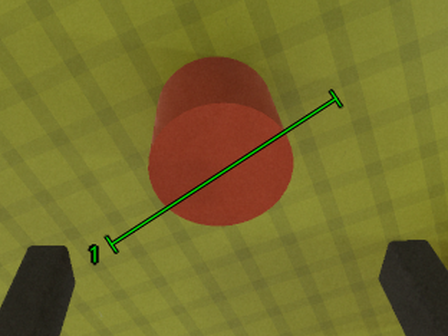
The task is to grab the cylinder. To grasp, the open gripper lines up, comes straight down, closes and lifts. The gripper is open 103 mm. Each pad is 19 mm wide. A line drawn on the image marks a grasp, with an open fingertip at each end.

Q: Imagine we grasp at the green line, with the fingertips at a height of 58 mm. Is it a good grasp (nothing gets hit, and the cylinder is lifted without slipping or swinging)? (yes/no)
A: no
